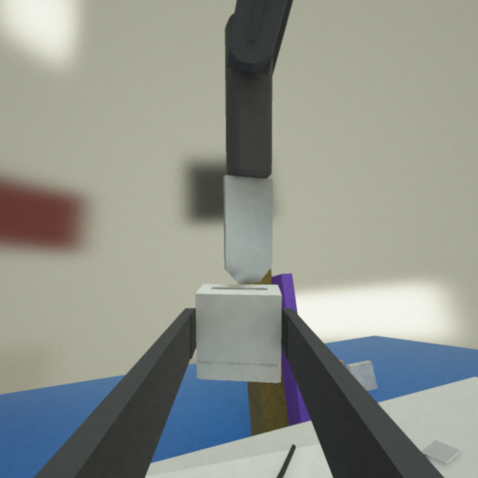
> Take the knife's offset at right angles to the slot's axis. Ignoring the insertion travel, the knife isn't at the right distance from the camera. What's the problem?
It's too far from the camera.

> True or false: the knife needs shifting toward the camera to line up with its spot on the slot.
True

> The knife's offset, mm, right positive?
5.1 mm

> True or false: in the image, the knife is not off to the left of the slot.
True
